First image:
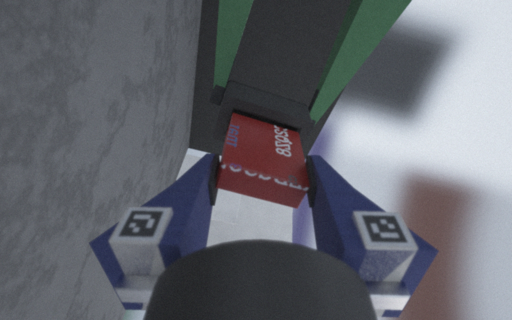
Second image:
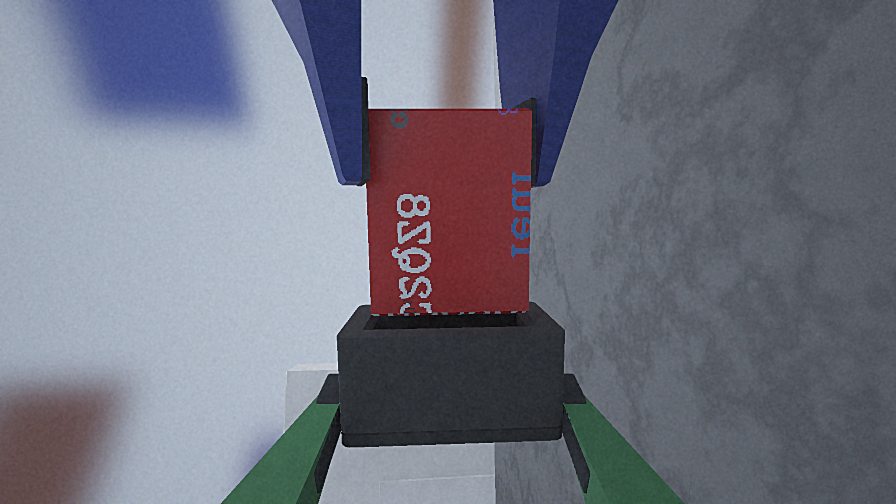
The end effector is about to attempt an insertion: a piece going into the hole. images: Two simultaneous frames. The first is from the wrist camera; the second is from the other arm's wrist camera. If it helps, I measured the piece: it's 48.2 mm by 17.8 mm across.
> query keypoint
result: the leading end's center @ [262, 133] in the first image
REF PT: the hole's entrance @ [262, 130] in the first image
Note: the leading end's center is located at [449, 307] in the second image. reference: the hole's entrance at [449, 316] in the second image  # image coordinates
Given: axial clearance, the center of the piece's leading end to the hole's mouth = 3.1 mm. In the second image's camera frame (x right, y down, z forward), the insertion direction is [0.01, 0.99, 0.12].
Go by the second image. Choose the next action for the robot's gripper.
It's lined up and straight, so push it straight in.

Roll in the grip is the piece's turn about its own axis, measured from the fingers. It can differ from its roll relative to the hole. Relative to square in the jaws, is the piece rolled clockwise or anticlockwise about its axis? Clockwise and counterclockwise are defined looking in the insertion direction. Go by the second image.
Clockwise

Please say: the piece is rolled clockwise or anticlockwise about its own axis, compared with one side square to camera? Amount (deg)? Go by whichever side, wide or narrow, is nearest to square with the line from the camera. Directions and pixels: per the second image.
Anticlockwise, 2.3°
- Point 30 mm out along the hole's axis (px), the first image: [262, 153]
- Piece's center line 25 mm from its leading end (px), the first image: [262, 151]
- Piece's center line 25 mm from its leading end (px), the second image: [448, 231]
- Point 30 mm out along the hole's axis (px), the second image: [448, 225]
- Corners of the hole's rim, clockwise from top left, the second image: [379, 310], [516, 307], [530, 324], [370, 327]
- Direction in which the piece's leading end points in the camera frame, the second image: [0.01, 0.99, 0.12]
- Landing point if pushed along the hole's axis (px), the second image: [449, 316]
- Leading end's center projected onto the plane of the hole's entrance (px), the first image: [262, 131]
